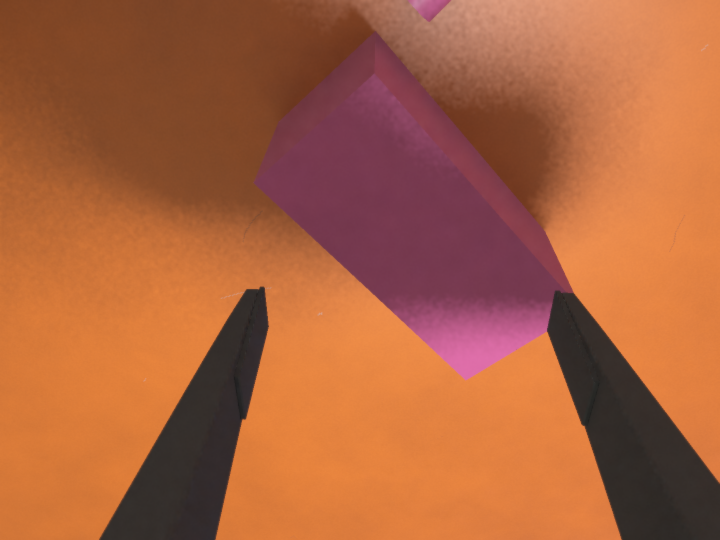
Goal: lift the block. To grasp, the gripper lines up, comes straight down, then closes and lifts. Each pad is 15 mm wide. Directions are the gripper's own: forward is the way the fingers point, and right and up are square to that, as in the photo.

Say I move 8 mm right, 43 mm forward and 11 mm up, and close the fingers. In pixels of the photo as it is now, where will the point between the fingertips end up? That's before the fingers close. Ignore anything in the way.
(426, 210)

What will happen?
It's held firmly, and lifts cleanly.
